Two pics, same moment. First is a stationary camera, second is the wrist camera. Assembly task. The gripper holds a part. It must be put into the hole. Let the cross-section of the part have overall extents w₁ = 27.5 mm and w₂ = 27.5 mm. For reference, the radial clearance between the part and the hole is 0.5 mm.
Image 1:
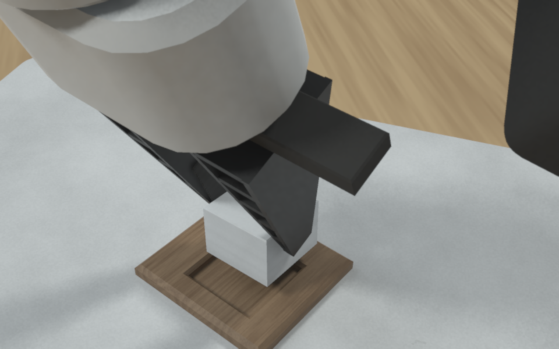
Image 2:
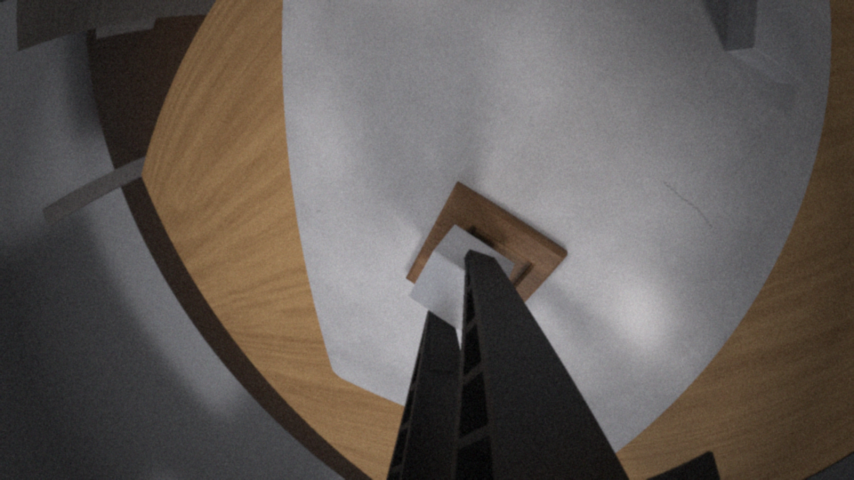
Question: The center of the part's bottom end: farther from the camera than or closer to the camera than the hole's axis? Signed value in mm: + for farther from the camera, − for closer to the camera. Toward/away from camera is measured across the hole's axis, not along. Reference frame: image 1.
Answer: +4.7

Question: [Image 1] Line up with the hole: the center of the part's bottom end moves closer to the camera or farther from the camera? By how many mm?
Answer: 4.7 mm closer

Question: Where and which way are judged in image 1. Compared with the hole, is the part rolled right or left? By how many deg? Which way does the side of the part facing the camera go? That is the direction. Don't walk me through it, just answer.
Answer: 0°

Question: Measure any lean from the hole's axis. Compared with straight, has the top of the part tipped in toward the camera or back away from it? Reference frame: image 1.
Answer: It has tipped 4 degrees back away from the camera.

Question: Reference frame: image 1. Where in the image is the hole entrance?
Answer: x=245, y=269

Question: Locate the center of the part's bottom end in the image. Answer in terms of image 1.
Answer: x=262, y=248

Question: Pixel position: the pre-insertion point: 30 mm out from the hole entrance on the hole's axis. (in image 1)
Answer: x=244, y=206

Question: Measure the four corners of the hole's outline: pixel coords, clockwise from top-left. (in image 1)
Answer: x=187, y=273, x=241, y=229, x=302, y=265, x=249, y=315

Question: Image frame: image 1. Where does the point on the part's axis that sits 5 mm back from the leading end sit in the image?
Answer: x=262, y=237

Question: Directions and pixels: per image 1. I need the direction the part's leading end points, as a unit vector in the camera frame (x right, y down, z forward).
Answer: [0.00, 0.81, 0.58]

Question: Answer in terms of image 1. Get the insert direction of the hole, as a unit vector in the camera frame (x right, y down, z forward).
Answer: [-0.02, 0.77, 0.64]

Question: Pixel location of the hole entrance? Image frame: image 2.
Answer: x=485, y=270

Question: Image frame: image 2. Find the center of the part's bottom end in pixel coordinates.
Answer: x=469, y=266

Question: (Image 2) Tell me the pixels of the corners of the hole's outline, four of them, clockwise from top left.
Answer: x=473, y=228, x=531, y=265, x=496, y=306, x=444, y=274

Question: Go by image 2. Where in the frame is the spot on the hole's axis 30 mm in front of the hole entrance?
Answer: x=466, y=315

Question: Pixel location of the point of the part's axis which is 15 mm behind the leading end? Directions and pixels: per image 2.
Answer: x=456, y=288

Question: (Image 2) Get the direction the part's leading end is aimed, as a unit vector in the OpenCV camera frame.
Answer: [0.43, -0.49, 0.76]

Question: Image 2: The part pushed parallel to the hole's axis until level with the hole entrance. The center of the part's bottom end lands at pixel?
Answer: x=473, y=258

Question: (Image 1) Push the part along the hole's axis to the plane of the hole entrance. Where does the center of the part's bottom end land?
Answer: x=262, y=259

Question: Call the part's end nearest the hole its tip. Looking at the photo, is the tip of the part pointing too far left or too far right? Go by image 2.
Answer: It's pointing too far right.

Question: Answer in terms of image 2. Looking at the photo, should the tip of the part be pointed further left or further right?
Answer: It should be pointed further left.

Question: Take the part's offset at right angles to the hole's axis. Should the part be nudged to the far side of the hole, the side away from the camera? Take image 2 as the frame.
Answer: Yes

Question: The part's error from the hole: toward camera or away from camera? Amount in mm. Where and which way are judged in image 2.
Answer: Toward camera, 2.6 mm.
